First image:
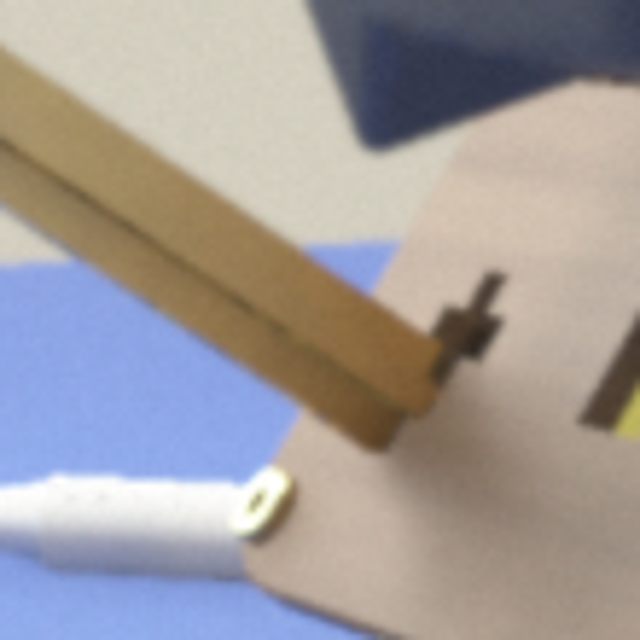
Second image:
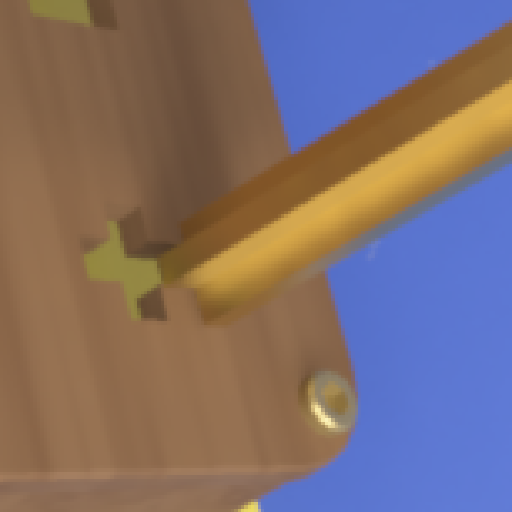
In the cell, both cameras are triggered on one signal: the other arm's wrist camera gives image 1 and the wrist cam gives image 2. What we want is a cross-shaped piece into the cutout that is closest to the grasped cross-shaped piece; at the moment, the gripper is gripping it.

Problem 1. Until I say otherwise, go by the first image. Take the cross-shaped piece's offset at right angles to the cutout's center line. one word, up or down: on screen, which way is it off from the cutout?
down
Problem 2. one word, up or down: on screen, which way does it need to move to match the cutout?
up
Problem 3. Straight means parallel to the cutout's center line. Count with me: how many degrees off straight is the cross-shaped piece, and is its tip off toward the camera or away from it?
2.2 degrees, toward the camera.
